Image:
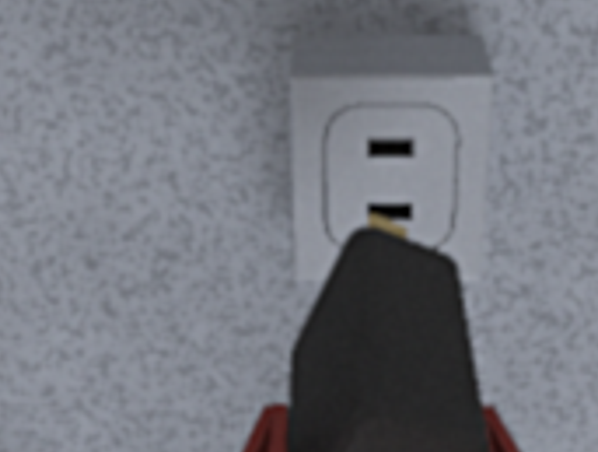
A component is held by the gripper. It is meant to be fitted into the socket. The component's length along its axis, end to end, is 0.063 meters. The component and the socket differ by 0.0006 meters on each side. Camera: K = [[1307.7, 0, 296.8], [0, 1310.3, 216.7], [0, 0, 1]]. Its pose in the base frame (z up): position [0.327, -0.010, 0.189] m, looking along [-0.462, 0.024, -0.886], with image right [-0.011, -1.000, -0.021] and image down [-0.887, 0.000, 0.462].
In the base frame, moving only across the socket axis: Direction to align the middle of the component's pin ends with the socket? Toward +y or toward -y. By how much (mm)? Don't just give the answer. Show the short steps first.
Move to the right ≈ 4.4 mm, along [0.09, -1.00, 0.00]
Move further from the camera ≈ -0.2 mm, along [-1.00, -0.09, 0.00]
y: 4.4 × -1.0 + -0.2 × -0.09 = -4.4 mm
=> -y, 4.4 mm
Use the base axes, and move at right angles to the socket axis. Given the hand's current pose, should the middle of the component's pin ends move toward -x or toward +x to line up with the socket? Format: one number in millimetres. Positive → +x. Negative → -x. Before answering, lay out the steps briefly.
Move to the right ≈ 4.4 mm, along [0.09, -1.00, 0.00]
Move further from the camera ≈ -0.2 mm, along [-1.00, -0.09, 0.00]
x: 4.4 × 0.09 + -0.2 × -1.0 = 0.6 mm
=> 0.6
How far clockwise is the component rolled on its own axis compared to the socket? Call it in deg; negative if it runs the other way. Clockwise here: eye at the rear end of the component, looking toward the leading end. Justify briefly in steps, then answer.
Across its leading end, its midline runs from [352, 247] to [387, 261]
Matched to the socket, that would run from [350, 254] to [389, 254]
So it's rolled about 24° clockwise
=> 24
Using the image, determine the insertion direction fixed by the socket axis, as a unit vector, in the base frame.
[0.00, 0.00, -1.00]
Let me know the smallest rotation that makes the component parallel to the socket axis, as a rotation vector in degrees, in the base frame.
[0, 0, 0]
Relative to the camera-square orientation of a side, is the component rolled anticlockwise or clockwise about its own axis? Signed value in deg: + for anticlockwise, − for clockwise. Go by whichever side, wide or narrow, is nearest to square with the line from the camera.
-27
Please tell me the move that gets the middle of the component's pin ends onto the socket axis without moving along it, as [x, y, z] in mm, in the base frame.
[0.6, -4.4, 0.0]
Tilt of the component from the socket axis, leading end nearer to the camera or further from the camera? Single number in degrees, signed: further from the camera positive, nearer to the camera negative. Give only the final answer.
0
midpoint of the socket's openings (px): [390, 180]
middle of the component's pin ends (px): [370, 254]
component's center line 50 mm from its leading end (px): [380, 444]
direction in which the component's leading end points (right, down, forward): [0.02, -0.46, 0.89]
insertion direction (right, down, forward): [0.02, -0.46, 0.89]
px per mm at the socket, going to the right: 5.6
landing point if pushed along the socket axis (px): [365, 183]
